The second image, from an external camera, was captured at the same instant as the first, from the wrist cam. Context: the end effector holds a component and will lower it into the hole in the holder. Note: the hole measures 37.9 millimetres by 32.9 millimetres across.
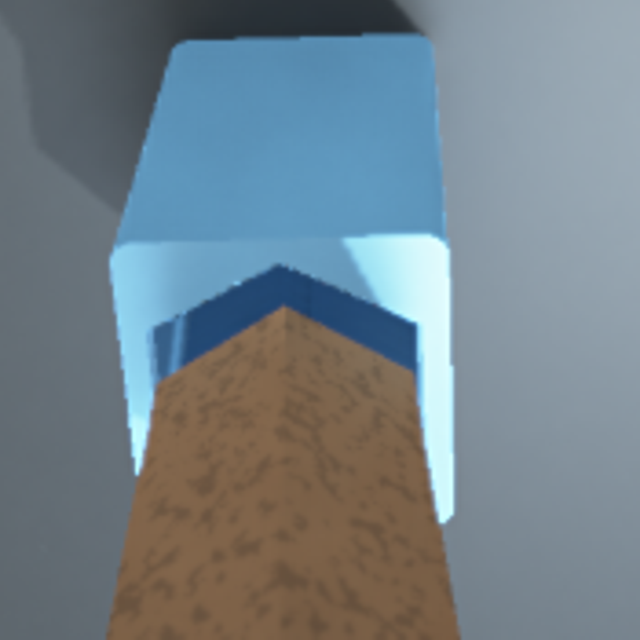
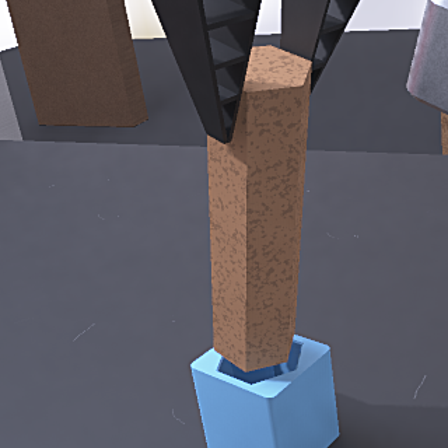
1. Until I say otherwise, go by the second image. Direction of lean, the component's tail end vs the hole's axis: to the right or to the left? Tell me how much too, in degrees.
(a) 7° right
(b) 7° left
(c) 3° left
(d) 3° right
a

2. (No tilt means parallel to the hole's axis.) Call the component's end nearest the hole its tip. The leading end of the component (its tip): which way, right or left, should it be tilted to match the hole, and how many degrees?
Right, 7°

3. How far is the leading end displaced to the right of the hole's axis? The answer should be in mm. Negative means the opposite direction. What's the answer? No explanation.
-1.1

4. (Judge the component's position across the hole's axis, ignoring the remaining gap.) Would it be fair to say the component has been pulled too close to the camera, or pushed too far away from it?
pushed

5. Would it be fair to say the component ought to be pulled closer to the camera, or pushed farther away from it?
pulled

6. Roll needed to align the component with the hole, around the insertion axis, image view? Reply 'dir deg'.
ccw 2

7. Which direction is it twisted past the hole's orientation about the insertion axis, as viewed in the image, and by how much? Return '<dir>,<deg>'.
clockwise,2

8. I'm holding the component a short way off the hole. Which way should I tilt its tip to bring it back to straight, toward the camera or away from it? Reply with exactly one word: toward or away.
toward
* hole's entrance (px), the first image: (288, 390)
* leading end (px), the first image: (286, 449)
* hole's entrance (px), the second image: (260, 356)
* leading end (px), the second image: (255, 340)
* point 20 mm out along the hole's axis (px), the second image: (253, 316)
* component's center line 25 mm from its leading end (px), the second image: (255, 296)
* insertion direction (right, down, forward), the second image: [0.11, 0.90, 0.42]
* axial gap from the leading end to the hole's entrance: 7.6 mm
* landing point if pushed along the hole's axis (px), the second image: (257, 355)
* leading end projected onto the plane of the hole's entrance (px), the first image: (290, 399)

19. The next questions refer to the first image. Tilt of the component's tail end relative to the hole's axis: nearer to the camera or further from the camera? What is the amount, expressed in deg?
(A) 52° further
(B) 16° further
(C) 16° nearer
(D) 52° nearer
C

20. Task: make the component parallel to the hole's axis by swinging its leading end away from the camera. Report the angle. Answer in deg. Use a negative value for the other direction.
-16
